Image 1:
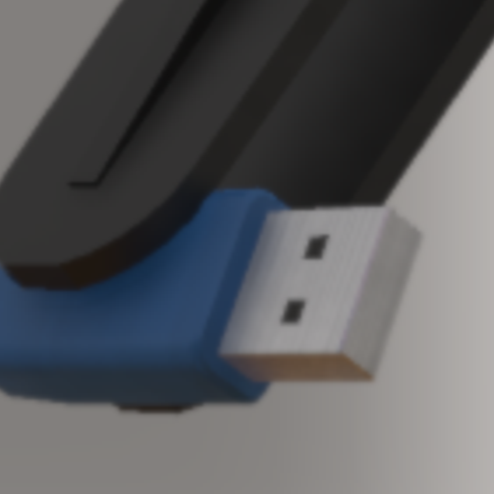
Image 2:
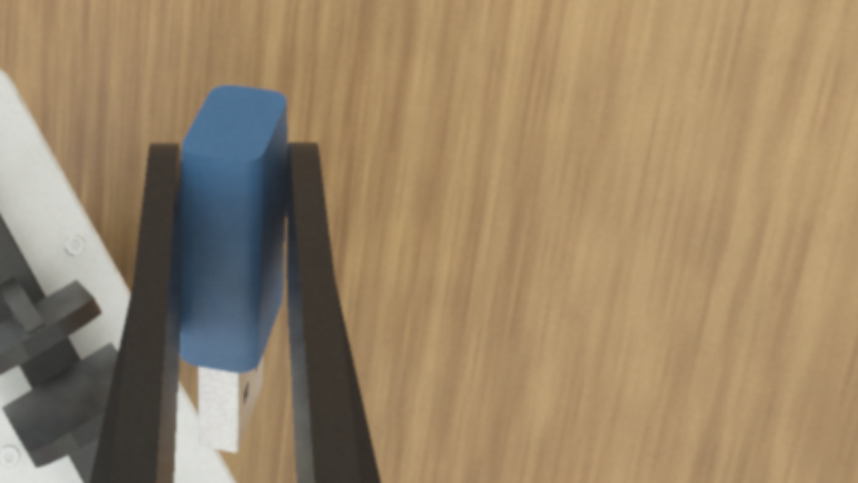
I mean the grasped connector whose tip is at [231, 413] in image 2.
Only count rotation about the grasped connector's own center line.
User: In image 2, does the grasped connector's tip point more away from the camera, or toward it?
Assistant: away

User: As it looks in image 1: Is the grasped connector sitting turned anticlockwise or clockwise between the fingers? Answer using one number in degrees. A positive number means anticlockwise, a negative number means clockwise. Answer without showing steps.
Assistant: 14
